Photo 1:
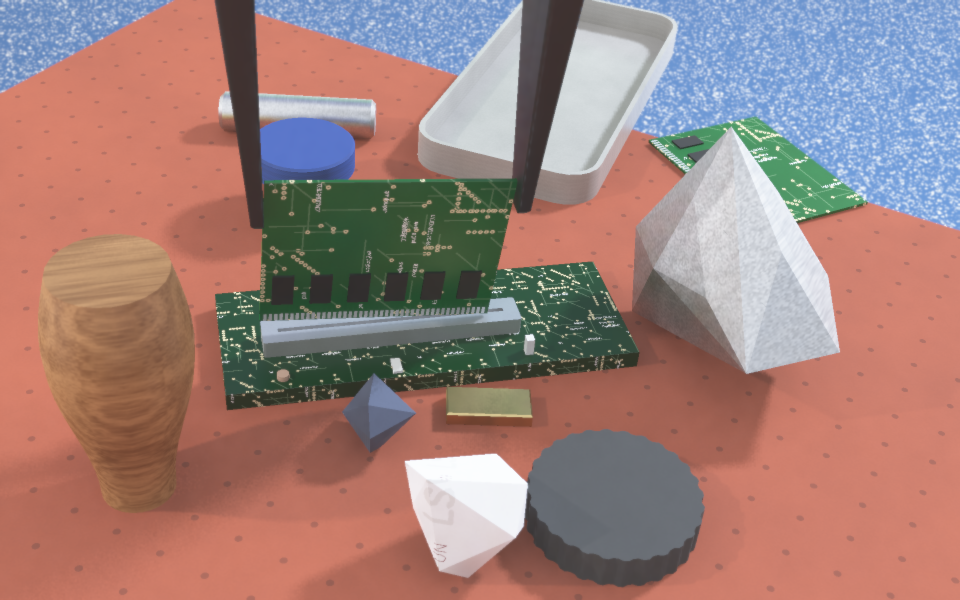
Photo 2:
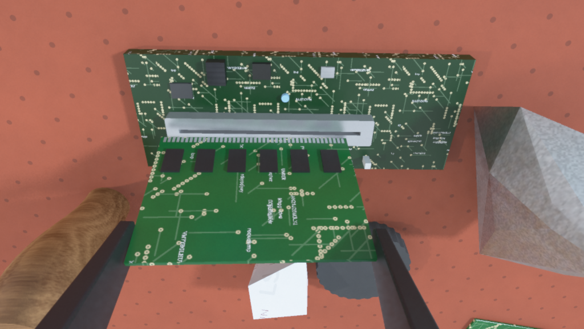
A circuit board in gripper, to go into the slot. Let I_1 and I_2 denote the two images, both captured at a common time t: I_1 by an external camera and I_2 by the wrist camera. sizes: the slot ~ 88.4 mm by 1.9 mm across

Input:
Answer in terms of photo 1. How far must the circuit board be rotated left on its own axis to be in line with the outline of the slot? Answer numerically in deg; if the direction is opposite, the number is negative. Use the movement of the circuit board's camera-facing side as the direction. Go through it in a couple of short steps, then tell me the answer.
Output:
Across its leading end, its midline runs from (264, 319) to (481, 312)
Matched to the slot, that would run from (265, 322) to (480, 310)
So it's rolled about 2° left
=> -2
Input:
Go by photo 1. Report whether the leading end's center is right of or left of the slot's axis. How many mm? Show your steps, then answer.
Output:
Leading end at (375, 316), slot at (392, 319)
Gap along the axis ≈ 3.7 mm
Pushed straight in, it lands at (375, 323)
Its miss has a component of 17.1 px left
Scale that way ≈ 2.6 px/mm
Offset = 17.1 / 2.6 = 6.6 mm
=> left, 6.6 mm
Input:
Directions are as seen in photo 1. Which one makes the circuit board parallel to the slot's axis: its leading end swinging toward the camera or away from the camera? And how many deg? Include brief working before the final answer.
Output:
If it were straight, the circuit board would be seen about 51° from end-on
It's seen about 43° from end-on
Its tail end leans 51 - 43 = 8° toward the camera, so its leading end points away from the camera
=> toward, 8 deg
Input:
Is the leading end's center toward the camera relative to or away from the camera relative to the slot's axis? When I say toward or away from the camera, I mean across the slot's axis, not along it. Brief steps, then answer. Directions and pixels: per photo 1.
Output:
Photo 1: leading end at (375, 316), slot at (392, 319)
Photo 2: leading end at (255, 138), slot at (270, 132)
Let g be the gap along the axis, d the offset away from photo 1's camera, and s the offset to the right in photo 1
s ≈ -6.6 mm
In photo 1 it looks 1.2 mm out along the axis: 0.78 g + 0.63 d + 0.01 s = 1.2
In photo 2 it looks 3.3 mm out along the axis: 0.48 g - 0.87 d + 0.11 s = 3.3
Solving: g = 3.7 mm, d = -2.6 mm
=> toward
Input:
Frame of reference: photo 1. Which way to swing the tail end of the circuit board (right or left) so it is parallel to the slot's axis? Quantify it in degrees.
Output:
left, 4 deg
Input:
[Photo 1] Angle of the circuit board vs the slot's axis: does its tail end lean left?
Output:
no
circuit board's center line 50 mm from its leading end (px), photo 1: (388, 220)
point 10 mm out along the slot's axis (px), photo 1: (393, 299)
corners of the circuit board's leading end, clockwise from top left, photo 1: (264, 318), (481, 310), (481, 313), (265, 321)
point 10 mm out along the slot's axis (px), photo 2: (269, 143)
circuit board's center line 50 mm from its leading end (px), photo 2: (254, 220)
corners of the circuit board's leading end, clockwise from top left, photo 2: (166, 136), (341, 137), (341, 140), (166, 139)
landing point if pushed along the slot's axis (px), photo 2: (255, 134)
